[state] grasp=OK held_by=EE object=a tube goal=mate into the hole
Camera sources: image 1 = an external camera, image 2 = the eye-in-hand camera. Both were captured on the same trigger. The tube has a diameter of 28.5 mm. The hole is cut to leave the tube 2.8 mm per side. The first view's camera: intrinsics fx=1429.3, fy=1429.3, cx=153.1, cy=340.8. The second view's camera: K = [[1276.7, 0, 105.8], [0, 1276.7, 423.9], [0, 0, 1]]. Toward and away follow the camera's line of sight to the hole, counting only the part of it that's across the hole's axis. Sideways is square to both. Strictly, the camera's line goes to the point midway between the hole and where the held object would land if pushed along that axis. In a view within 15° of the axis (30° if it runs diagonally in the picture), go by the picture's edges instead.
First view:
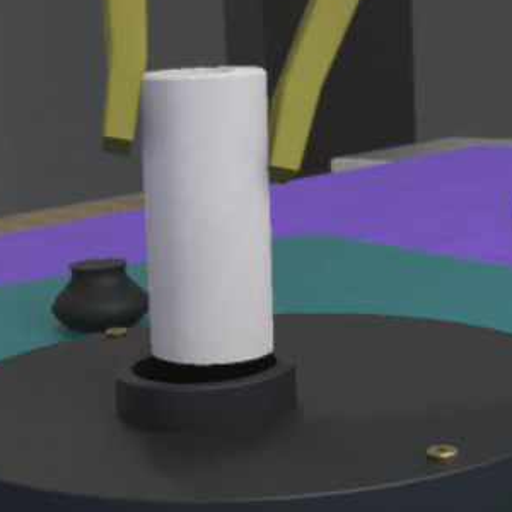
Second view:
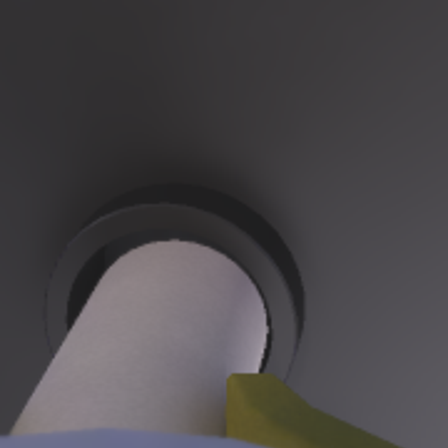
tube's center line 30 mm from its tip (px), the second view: (140, 412)
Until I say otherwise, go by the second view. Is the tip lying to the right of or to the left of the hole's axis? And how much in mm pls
right, 1 mm
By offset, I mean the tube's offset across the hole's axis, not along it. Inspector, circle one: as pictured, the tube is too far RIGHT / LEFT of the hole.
Right
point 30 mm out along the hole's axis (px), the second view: (124, 413)
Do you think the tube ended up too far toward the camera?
Yes
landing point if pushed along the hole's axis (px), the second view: (181, 317)
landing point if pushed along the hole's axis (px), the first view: (213, 361)
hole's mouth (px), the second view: (167, 328)
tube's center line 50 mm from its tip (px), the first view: (204, 134)
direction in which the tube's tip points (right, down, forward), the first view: [0.05, 0.97, 0.23]
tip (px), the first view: (212, 348)
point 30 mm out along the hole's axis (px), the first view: (195, 237)
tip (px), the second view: (177, 325)
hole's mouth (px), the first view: (204, 364)
